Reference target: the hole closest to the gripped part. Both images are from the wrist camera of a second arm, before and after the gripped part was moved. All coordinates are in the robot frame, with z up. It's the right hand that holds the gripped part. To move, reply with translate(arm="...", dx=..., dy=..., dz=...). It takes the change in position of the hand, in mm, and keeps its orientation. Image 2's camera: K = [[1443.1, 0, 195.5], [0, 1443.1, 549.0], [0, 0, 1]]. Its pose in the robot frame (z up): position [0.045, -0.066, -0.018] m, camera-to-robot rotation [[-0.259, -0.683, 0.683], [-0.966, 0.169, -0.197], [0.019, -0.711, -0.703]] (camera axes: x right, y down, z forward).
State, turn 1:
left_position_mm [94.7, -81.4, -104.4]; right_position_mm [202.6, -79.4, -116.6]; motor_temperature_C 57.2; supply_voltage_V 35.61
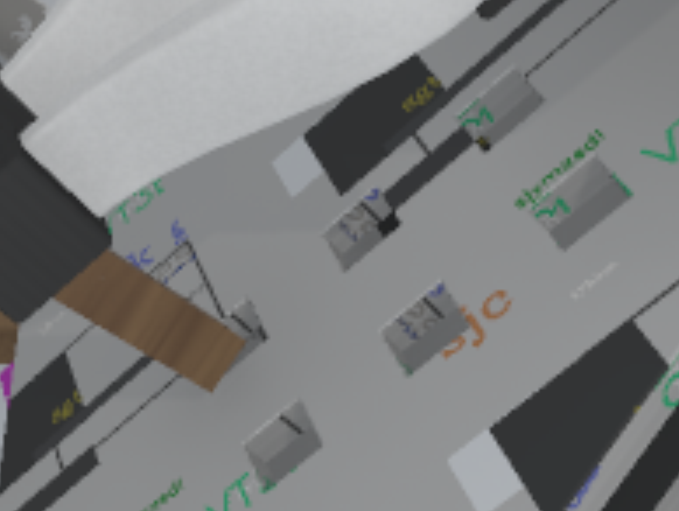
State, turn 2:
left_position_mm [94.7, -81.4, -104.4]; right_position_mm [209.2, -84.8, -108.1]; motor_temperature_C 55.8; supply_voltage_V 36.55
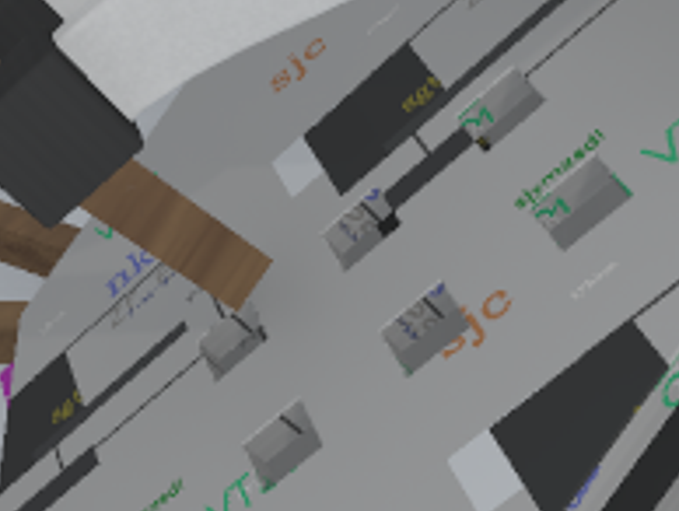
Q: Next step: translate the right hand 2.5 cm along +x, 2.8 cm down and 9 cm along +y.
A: translate(arm="right", dx=25.0, dy=90.0, dz=-28.0)
